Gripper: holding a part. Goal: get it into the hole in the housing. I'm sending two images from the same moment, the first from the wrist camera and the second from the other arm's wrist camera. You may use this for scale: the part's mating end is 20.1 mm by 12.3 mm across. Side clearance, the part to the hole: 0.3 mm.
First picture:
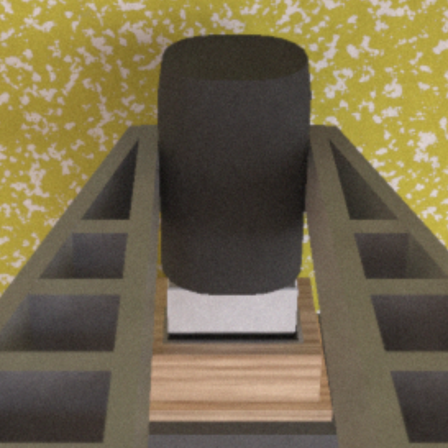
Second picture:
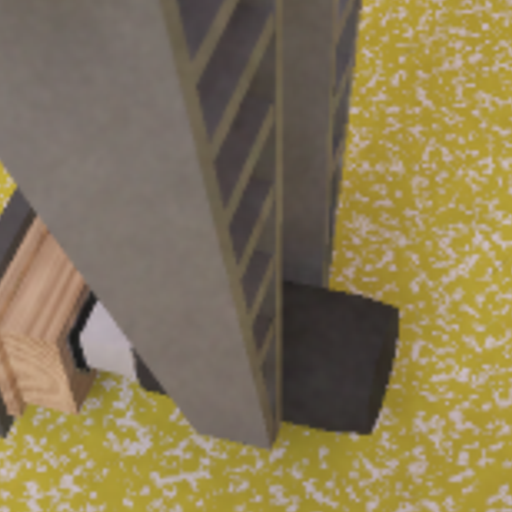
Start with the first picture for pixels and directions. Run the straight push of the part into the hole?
Yes. It's lined up and straight, so slide it straight in.

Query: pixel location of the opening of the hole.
[231, 314]

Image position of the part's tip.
[230, 308]

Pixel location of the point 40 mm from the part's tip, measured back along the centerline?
[234, 89]

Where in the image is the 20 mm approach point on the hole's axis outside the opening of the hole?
[233, 212]

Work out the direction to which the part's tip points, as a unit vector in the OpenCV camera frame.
[0.00, 0.87, 0.49]

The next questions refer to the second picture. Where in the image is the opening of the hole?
[99, 312]

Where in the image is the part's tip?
[108, 312]

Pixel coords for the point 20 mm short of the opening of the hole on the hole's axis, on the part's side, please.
[217, 338]

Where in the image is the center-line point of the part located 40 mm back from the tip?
[350, 364]

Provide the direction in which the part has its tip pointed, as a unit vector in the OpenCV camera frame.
[-0.96, -0.15, 0.25]

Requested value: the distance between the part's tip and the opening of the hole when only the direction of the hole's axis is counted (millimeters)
1.5 mm

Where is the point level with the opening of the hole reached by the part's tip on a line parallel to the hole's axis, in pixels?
[100, 310]

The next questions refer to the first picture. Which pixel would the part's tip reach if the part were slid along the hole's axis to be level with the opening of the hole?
[230, 315]

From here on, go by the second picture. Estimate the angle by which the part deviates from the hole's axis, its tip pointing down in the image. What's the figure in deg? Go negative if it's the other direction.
0
